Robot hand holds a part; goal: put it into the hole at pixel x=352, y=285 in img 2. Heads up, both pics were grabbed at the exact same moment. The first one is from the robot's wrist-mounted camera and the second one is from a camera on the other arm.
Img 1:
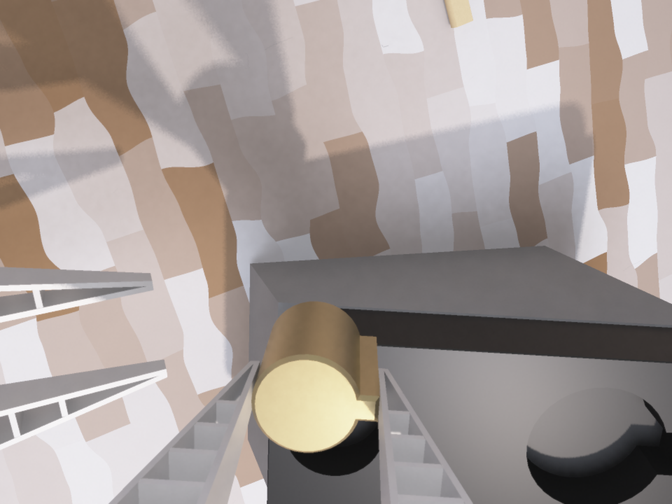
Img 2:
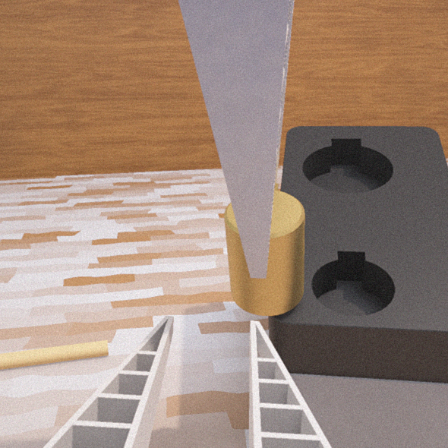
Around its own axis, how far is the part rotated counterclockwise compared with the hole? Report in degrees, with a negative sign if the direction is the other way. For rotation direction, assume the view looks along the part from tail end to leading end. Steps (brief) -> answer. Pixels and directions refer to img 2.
Across its leading end, its midline runs from x=234, y=289 to x=300, y=292
Matched to the hole, that would run from x=234, y=289 to x=300, y=292
So it's rolled about 0°
So: 0

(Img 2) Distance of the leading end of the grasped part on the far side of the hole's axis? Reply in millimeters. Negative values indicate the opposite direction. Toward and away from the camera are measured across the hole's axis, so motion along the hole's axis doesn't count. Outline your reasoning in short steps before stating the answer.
Img 2: leading end at x=267, y=291, hole at x=352, y=285
Img 1: leading end at x=315, y=342, hole at x=334, y=433
Let g be the gap along the axis, d the offset away from img 2's camera, and s the offset to the right in img 2
s ≈ -36.9 mm
In img 2 it looks -6.1 mm out along the axis: 0.72 g + 0.69 d + 0.07 s = -6.1
In img 1 it looks -8.5 mm across the axis (right is positive): 1.0 d + 0.02 s = -8.5
Solving: g = 2.6 mm, d = -7.8 mm
So: -7.8

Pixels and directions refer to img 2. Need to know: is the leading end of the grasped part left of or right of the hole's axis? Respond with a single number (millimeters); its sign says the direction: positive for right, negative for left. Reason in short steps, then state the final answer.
Leading end at x=267, y=291, hole at x=352, y=285
Gap along the axis ≈ 2.5 mm
Pushed straight in, it lands at x=267, y=295
Its miss has a component of 85.3 px left
Scale that way ≈ 2.31 px/mm
Offset = 85.3 / 2.31 = 36.9 mm
So: -36.9
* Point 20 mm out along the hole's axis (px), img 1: x=332, y=466
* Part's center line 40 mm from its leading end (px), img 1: x=306, y=400
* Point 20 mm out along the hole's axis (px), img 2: x=355, y=251
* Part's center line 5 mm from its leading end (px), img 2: x=266, y=282
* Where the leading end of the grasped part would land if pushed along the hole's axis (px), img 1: x=315, y=339
